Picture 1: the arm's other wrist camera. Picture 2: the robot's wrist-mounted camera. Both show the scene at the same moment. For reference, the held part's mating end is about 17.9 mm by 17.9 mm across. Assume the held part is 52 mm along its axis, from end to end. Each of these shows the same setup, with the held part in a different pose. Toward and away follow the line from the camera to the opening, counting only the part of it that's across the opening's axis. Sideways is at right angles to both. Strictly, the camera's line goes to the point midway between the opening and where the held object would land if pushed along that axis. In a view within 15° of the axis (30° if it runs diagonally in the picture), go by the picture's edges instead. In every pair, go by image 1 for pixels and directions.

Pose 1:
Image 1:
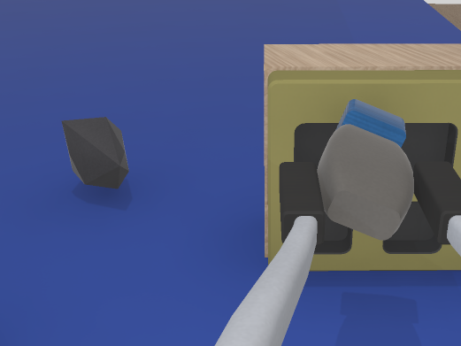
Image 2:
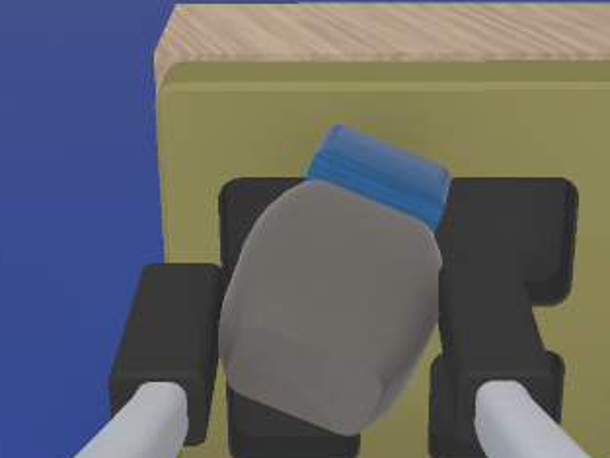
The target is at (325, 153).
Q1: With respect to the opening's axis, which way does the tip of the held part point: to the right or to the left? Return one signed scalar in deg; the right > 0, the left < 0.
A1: 9
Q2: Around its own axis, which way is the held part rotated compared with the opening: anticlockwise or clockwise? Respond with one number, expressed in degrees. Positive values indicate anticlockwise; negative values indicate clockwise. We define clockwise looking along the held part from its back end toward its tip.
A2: -20
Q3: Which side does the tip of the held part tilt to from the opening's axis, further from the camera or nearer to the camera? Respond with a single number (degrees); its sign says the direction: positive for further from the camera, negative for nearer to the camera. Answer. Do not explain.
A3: 3
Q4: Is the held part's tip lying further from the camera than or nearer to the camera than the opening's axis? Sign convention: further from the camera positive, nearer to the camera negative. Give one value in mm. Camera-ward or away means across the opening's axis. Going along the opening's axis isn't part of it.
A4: -4.9
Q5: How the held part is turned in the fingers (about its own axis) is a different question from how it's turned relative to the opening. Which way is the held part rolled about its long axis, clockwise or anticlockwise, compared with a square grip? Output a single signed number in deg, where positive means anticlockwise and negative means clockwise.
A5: -20
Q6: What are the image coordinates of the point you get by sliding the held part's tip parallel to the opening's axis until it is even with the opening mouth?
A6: (363, 126)
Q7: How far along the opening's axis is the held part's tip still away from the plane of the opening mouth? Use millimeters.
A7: 6.2 mm

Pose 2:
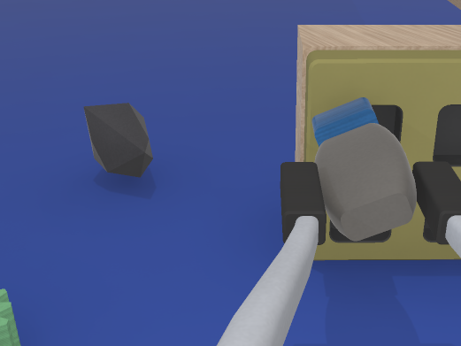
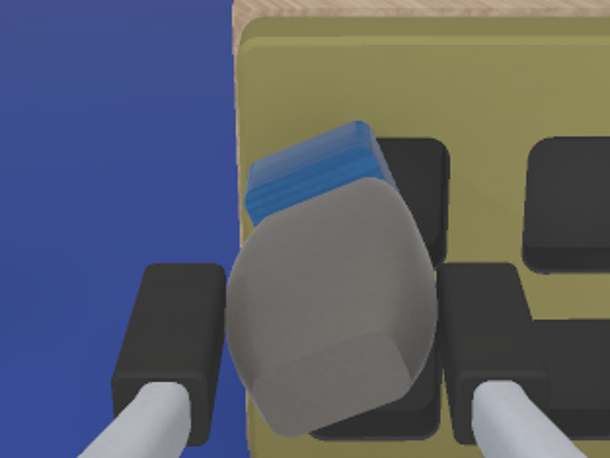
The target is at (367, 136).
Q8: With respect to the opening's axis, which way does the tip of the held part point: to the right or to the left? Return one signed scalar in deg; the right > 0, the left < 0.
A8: 0
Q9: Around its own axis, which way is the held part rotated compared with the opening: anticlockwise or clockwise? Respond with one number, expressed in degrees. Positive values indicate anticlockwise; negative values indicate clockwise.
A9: 23
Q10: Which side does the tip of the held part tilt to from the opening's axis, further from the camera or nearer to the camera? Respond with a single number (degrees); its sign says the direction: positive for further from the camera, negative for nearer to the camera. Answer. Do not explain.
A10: 0
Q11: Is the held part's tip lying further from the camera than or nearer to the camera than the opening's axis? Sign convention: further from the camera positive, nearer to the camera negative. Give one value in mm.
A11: -4.2
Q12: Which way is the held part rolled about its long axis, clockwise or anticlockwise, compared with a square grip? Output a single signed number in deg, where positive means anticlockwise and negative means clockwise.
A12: 23
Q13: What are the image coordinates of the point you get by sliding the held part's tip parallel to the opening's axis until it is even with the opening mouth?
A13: (347, 130)
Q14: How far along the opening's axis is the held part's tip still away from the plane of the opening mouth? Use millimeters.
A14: 0.5 mm

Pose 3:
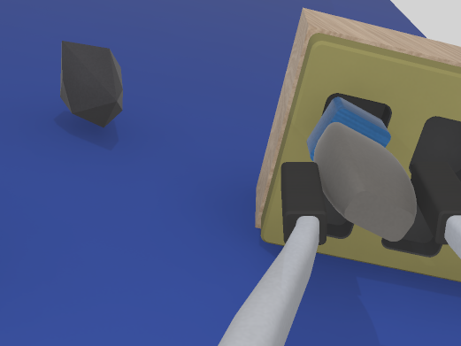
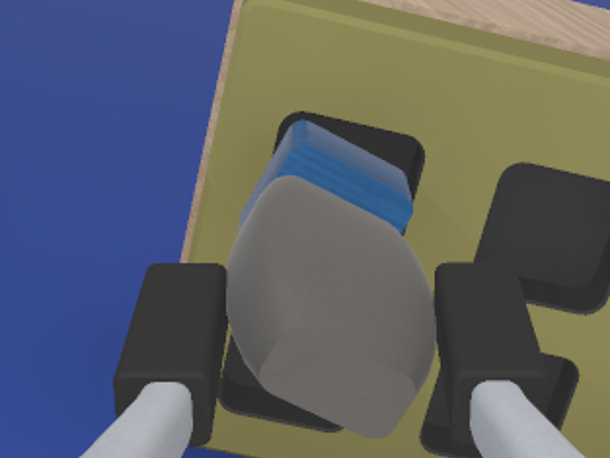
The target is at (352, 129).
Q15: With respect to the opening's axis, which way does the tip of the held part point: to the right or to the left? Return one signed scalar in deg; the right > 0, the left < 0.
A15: -2
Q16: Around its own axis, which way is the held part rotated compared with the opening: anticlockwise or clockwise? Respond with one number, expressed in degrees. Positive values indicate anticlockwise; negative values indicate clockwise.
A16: -16
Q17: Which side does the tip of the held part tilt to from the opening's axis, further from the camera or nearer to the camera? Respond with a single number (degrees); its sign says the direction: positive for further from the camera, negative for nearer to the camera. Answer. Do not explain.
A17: -1
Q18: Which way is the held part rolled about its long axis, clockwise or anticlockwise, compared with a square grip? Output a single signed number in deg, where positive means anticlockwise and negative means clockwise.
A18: -29
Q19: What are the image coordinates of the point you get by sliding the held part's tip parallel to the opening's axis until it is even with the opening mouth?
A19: (344, 131)
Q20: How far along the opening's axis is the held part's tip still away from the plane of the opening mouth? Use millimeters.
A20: 0.5 mm

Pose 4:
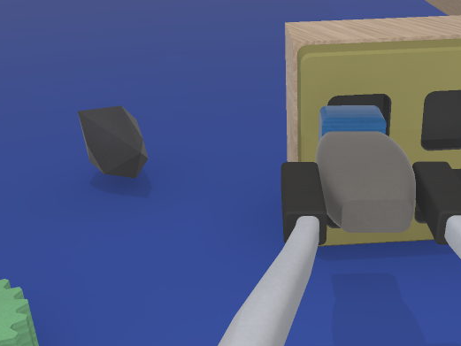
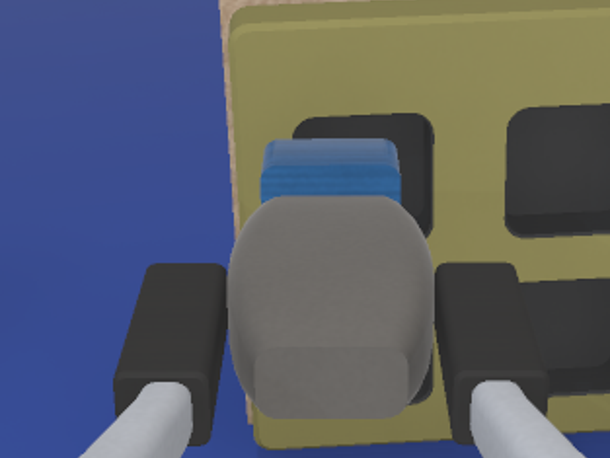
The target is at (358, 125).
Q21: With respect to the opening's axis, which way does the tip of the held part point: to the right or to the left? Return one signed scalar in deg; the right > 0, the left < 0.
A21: 3
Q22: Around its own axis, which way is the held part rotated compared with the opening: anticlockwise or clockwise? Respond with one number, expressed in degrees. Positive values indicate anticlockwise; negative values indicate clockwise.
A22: -1
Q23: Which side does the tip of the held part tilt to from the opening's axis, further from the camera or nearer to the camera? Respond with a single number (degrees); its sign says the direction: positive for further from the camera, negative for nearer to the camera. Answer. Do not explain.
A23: 2
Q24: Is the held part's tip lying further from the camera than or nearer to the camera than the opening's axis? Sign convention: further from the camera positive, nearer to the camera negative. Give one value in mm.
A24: -4.1
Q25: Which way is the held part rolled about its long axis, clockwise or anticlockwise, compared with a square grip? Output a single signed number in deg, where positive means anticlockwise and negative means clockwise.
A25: 0
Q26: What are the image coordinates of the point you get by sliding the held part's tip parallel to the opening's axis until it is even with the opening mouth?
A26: (341, 120)
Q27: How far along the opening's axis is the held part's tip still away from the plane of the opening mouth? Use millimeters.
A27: 10.8 mm

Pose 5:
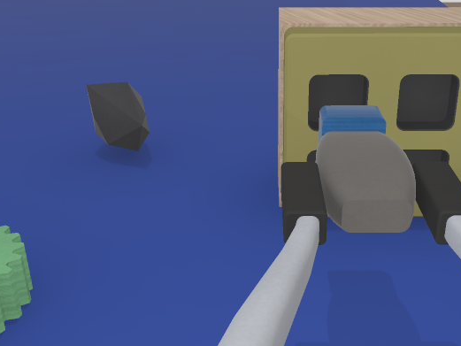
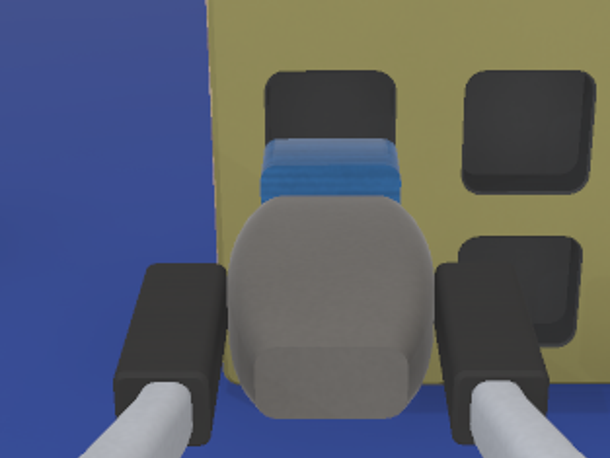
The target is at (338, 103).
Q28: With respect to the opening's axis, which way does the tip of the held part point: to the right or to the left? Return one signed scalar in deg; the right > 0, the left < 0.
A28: 0
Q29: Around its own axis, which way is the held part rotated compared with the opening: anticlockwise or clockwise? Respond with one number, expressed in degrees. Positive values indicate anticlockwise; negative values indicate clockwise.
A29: 0
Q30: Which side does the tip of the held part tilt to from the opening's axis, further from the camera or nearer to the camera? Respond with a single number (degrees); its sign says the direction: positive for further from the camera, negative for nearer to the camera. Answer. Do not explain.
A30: 0
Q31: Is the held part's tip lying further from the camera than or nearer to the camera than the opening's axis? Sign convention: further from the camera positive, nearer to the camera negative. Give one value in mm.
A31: 0.0
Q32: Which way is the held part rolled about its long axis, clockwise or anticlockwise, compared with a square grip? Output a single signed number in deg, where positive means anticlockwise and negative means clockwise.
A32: 0
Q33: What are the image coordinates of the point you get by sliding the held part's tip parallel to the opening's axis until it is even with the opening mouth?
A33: (338, 103)
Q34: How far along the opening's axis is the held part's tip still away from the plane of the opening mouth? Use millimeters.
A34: 27.9 mm

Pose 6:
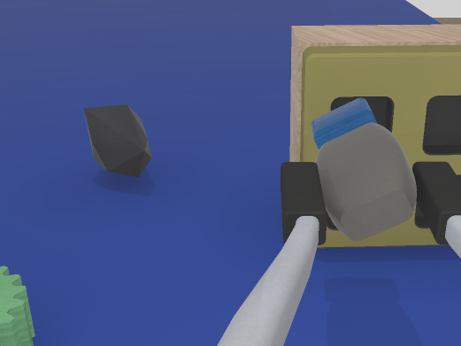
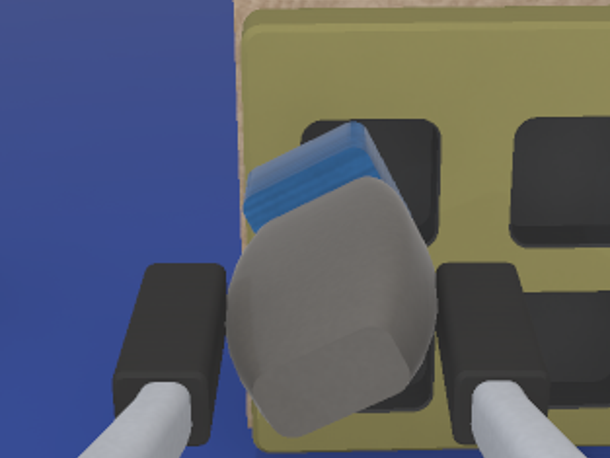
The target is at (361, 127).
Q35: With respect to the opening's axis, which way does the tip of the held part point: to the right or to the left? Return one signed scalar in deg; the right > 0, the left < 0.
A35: 2
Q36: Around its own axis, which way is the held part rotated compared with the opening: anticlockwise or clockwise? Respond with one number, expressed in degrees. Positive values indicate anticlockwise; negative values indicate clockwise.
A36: 27
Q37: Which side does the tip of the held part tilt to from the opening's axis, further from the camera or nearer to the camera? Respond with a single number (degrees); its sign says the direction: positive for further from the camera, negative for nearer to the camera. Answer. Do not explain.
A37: 0
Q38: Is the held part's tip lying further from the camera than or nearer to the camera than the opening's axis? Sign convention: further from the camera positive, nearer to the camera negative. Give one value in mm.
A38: -5.1
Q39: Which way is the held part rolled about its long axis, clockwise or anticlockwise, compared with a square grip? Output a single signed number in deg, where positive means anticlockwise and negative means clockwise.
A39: 27
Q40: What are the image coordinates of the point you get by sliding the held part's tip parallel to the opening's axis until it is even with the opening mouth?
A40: (342, 120)
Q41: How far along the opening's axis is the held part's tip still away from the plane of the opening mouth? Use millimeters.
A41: 12.0 mm
